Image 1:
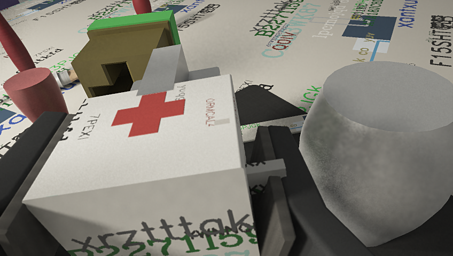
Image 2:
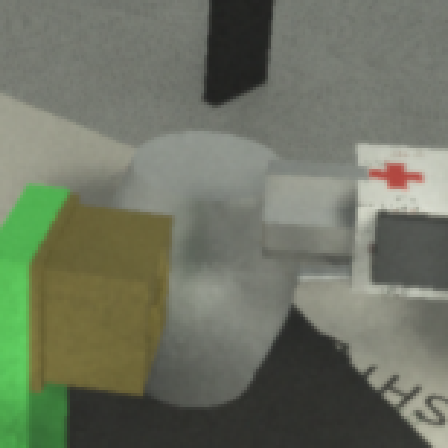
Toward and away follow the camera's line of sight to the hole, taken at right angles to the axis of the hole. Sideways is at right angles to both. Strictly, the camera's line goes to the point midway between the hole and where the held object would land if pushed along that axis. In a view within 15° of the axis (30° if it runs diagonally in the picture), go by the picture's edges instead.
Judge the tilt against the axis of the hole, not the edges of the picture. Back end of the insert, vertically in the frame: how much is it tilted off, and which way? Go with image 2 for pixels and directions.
3.1°, up

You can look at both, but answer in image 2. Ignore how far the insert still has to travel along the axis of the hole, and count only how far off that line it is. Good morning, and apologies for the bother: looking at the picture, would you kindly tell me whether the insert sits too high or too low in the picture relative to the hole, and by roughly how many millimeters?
Too high, by 29.0 mm

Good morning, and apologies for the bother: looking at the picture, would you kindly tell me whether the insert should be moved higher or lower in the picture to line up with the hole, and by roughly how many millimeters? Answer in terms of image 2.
Lower, by 29.0 mm

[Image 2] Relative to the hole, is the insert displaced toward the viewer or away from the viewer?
Away from the viewer
